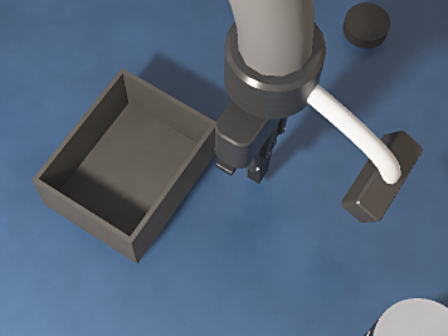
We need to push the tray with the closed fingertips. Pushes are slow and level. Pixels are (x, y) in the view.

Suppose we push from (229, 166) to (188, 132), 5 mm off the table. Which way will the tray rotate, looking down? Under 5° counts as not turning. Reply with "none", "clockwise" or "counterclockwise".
counterclockwise
